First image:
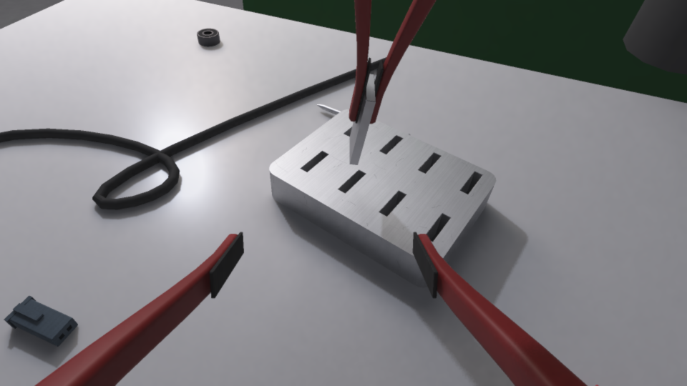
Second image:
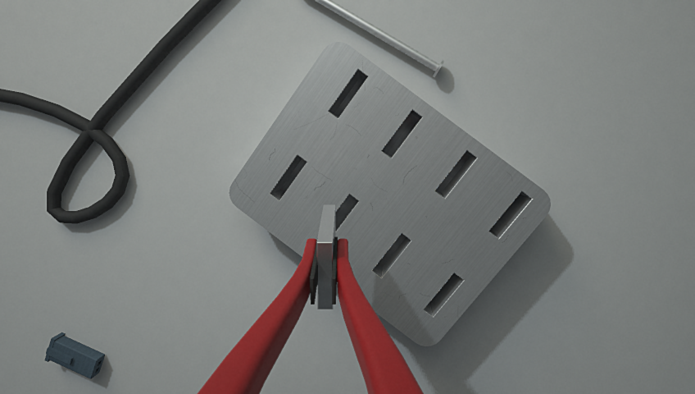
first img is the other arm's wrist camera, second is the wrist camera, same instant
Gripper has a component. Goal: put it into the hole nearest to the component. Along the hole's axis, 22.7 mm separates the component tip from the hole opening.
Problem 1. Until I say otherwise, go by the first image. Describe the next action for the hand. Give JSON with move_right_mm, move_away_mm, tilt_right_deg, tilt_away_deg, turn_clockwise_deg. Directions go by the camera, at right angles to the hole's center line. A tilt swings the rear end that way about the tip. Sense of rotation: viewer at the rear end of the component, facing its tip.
{"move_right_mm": 0.7, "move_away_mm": 1.3, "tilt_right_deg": -7, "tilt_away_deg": 5, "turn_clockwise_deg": 36}
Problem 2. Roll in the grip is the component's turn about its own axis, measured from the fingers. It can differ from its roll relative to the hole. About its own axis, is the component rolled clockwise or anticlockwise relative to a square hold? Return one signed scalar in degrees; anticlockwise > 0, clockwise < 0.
0
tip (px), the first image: (353, 151)
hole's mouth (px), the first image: (352, 181)
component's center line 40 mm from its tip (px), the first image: (369, 88)
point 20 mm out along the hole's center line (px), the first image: (354, 153)
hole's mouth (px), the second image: (339, 216)
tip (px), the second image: (329, 230)
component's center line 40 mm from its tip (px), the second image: (325, 275)
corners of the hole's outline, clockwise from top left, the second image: (349, 194), (358, 201), (330, 239), (320, 232)
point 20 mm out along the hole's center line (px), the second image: (332, 226)
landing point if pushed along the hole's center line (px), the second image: (337, 219)
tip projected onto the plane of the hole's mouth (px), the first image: (350, 182)
